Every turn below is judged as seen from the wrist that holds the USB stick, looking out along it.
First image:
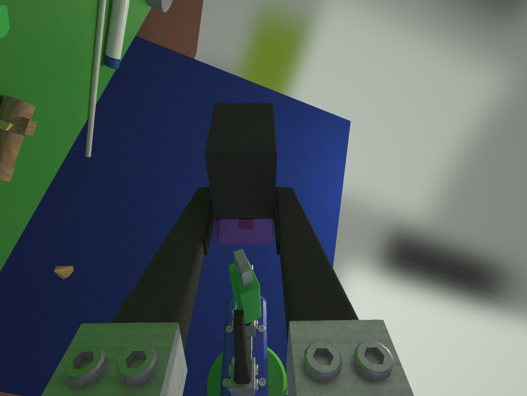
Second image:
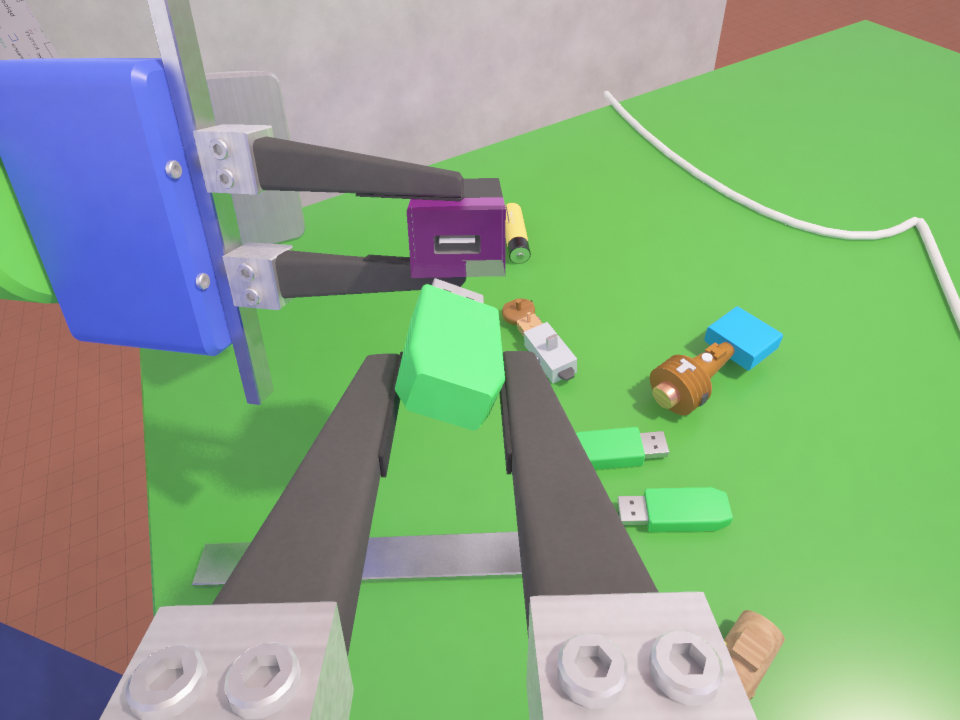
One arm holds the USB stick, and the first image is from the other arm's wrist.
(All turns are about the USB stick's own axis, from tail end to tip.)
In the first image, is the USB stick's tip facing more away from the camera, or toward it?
toward
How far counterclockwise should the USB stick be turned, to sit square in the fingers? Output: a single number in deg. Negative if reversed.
21.5
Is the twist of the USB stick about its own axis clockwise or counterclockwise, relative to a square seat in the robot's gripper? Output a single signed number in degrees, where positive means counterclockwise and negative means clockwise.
-21.5
